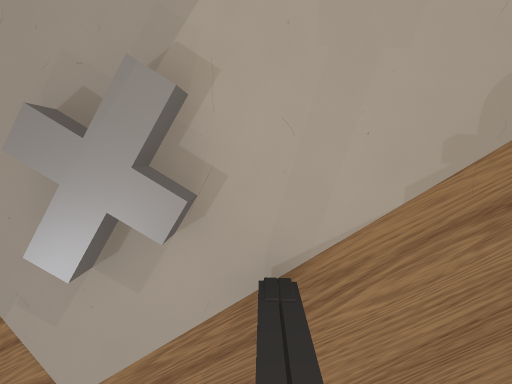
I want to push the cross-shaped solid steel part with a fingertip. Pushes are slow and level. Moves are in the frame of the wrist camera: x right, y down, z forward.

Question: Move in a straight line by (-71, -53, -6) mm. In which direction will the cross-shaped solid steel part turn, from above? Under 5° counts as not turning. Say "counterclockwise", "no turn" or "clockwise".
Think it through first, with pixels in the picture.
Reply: The push goes from (276, 293) to (141, 195).
In the picture, it goes mostly left.
The center of mass is at (107, 174).
The push's line passes through the center of mass.
Pushing left, through the center of mass, slides it with almost no turn.
Answer: no turn

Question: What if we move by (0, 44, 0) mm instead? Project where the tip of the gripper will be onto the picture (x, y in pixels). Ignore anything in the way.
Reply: (276, 375)

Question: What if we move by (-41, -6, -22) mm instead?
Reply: (192, 299)
